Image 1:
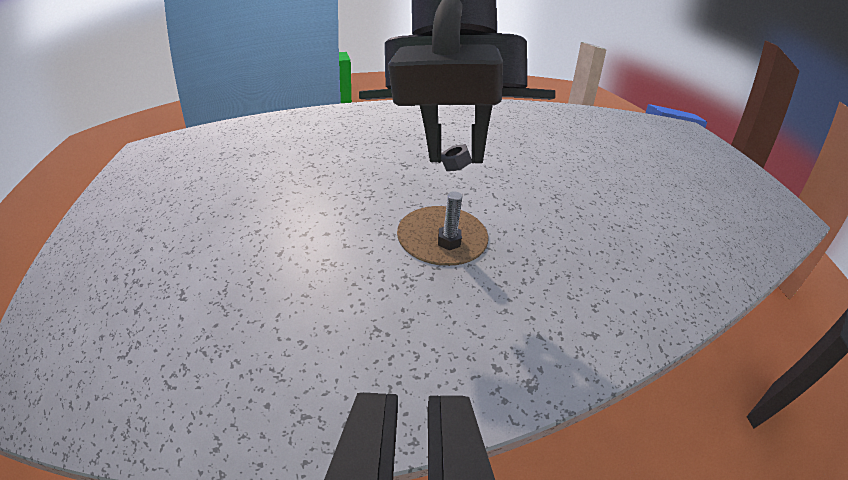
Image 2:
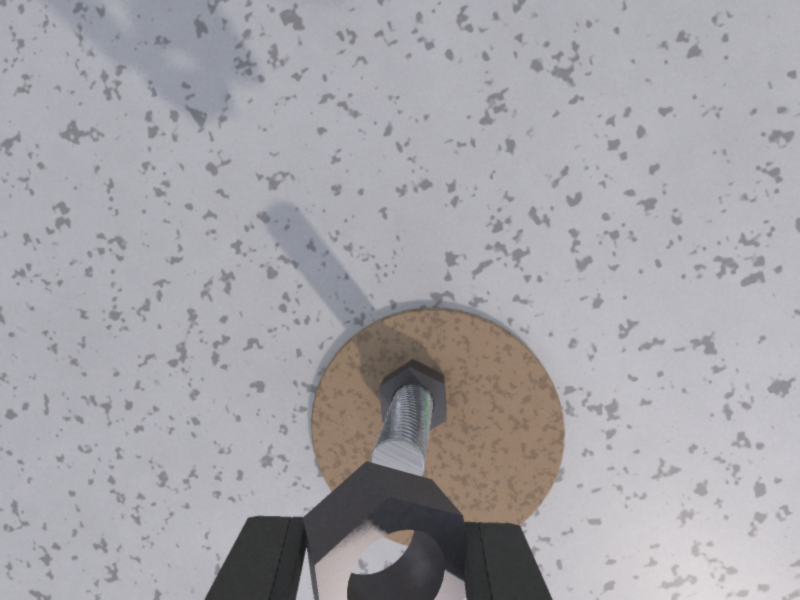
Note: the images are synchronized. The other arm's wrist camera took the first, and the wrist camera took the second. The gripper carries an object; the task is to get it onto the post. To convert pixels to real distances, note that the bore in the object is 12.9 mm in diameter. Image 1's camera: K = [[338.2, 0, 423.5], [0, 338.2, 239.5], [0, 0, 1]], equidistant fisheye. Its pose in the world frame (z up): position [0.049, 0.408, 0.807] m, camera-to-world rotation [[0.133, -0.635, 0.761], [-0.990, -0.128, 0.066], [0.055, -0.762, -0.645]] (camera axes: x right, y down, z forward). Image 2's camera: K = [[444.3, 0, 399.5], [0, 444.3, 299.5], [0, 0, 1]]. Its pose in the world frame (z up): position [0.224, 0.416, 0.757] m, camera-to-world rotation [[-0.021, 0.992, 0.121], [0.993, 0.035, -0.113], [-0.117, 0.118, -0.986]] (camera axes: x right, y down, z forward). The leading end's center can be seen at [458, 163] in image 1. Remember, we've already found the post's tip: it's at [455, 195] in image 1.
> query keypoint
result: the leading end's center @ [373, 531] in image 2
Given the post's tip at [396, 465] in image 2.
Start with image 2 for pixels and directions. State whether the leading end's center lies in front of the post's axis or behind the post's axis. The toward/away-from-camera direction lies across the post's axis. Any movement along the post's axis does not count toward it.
In front
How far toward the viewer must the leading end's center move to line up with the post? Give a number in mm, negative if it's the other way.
-5.1
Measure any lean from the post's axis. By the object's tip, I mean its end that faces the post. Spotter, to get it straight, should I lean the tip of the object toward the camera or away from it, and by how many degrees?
Toward the camera, 8°
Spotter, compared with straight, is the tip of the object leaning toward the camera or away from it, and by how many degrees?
Away from the camera, 8°
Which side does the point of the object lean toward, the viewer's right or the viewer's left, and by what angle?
The viewer's left, 26°
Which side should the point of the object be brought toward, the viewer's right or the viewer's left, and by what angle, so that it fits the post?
The viewer's right, 26°
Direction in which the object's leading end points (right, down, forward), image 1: [0.40, 0.72, 0.56]
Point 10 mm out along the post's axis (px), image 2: [390, 490]
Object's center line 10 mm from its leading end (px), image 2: [397, 579]
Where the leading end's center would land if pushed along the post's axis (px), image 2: [398, 441]
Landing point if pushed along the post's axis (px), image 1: [454, 198]
